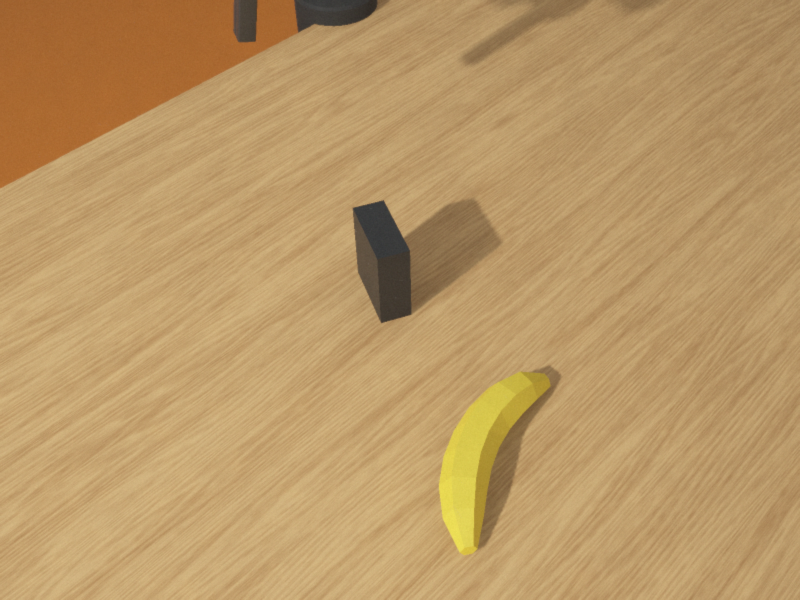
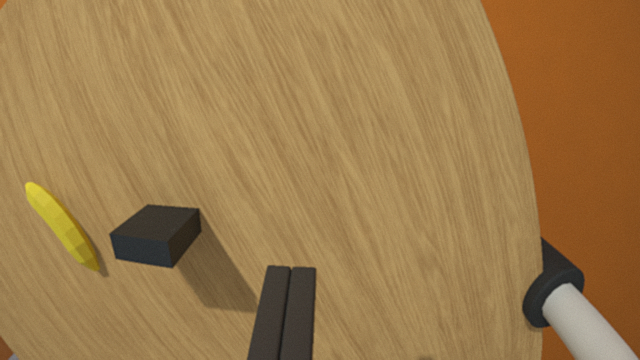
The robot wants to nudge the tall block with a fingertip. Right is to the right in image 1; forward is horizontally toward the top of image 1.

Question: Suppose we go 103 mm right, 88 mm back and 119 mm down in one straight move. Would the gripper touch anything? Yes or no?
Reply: Yes
